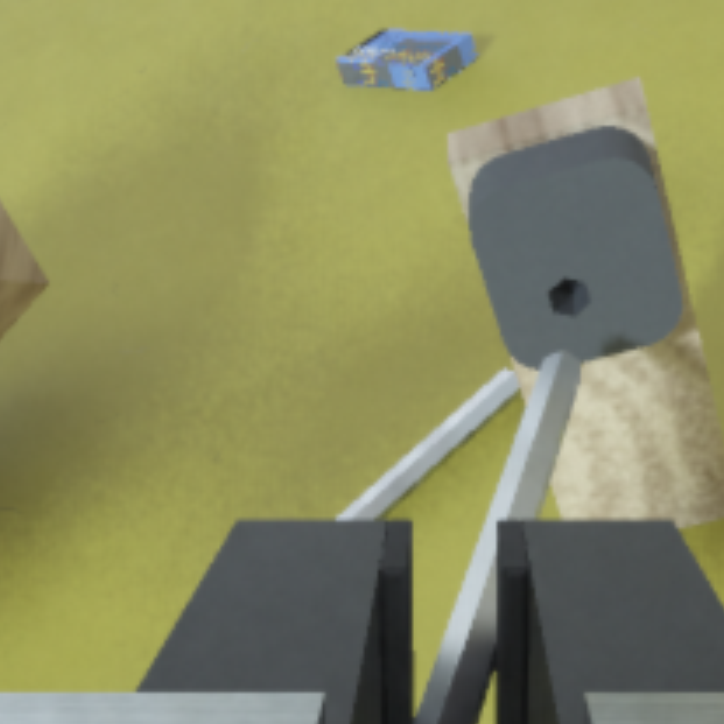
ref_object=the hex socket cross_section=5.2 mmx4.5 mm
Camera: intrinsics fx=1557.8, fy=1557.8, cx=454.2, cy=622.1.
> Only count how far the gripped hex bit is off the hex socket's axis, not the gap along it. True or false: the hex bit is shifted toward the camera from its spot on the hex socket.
False
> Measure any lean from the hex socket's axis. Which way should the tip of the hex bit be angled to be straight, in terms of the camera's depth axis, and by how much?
Toward the camera, 8°
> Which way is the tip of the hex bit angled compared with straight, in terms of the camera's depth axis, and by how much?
Away from the camera, 8°
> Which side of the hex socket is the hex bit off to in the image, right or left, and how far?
Left, 1.6 mm
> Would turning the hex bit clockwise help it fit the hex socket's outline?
No.
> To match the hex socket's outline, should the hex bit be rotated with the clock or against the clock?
against
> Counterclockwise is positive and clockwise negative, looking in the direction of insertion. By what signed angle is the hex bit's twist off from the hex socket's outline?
-17°
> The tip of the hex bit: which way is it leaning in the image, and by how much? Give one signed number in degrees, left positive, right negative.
-9°
